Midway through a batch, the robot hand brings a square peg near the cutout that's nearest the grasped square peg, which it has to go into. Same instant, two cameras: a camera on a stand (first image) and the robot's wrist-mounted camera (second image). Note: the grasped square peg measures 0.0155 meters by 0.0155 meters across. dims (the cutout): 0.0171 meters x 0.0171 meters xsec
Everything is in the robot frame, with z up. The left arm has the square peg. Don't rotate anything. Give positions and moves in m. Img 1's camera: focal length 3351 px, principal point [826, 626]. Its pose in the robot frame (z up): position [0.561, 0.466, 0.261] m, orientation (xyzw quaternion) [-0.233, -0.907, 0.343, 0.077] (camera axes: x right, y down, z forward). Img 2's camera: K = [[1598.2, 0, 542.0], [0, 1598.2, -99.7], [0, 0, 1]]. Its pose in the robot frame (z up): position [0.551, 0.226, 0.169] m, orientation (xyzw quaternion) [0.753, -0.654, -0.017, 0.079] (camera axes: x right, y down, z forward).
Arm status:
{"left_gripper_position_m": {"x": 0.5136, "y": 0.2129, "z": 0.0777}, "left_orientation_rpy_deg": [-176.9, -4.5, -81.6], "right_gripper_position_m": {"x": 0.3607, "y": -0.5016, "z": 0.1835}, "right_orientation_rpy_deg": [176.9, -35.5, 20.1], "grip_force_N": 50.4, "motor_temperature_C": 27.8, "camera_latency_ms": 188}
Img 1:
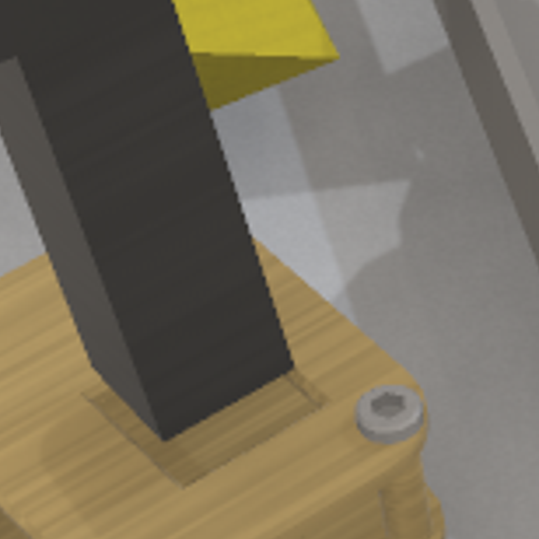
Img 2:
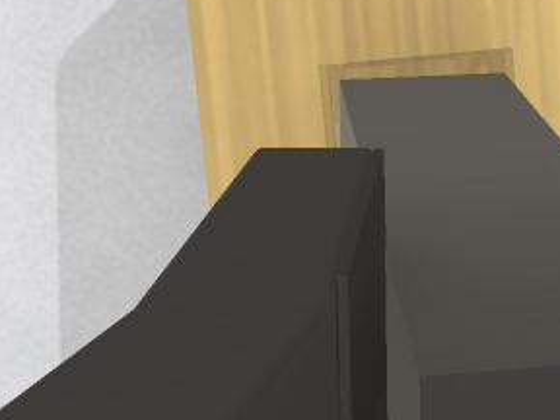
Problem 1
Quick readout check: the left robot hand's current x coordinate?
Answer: 0.5136

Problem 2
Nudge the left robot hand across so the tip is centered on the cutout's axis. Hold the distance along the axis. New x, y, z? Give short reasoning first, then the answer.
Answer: Now at {"x": 0.5136, "y": 0.2129, "z": 0.0777}
Move by {"x": -0.0006, "y": -0.0002, "z": 0.0000}
x: 0.5136 - 0.0006 = 0.5130
y: 0.2129 - 0.0002 = 0.2127
z: 0.0777 + 0.0000 = 0.0777
Answer: {"x": 0.5130, "y": 0.2127, "z": 0.0777}

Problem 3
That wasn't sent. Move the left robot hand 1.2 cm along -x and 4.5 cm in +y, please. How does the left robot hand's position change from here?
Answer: {"x": -0.0120, "y": 0.0450, "z": 0.0000}
